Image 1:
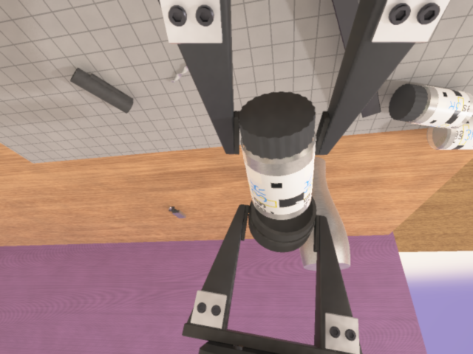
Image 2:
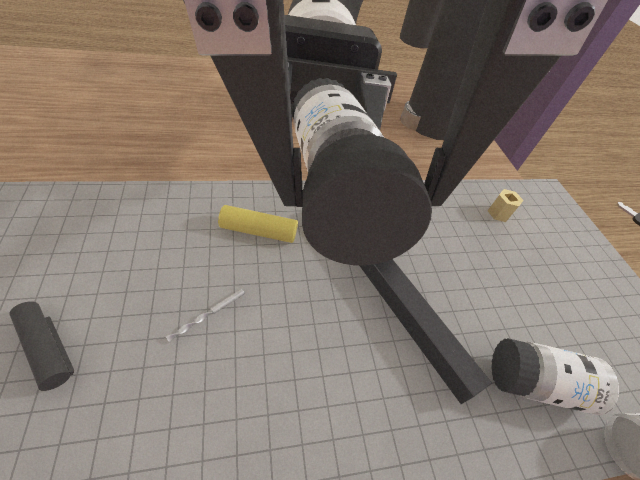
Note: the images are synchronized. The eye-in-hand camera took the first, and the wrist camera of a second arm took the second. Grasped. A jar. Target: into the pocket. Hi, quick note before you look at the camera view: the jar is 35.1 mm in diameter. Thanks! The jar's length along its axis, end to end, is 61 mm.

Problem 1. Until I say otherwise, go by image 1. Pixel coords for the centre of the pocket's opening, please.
(283, 205)
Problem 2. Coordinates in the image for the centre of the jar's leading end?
(281, 196)
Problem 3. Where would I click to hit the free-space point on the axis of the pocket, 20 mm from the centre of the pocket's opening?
(287, 188)
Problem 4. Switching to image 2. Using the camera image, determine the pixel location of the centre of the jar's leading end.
(349, 164)
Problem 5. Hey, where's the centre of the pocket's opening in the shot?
(359, 183)
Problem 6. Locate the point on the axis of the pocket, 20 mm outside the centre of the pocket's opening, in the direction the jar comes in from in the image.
(354, 156)
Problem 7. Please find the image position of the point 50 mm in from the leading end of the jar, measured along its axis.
(326, 118)
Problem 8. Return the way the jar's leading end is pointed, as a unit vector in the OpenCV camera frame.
[0.18, 0.64, -0.74]
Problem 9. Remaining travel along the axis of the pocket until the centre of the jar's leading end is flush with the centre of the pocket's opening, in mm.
12.1 mm
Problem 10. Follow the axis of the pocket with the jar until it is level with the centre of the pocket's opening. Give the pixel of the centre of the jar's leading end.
(352, 180)
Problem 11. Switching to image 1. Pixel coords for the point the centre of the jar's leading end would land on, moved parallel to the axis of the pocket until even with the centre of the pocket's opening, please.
(278, 206)
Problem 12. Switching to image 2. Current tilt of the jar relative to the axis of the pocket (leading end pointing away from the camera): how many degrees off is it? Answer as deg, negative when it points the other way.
-1.2
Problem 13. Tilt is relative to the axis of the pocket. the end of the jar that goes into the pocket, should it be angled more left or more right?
left
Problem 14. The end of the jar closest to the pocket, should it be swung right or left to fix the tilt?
It should be swung left.
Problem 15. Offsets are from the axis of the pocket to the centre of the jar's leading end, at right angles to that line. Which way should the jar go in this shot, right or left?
It should go right.
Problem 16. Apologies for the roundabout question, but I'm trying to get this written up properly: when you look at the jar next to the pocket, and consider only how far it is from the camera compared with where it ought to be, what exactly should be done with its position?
Move it farther from the camera
